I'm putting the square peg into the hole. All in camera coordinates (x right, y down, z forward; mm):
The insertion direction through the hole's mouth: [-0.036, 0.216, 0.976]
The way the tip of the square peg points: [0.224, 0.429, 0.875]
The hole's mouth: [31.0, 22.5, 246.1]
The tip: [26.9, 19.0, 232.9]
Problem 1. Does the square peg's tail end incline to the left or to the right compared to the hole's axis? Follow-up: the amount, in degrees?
15° left
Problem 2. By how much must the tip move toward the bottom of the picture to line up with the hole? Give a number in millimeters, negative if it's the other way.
1
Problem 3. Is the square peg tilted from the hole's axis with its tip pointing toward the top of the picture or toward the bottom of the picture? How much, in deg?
13° down
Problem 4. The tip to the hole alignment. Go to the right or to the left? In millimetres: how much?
5 mm right
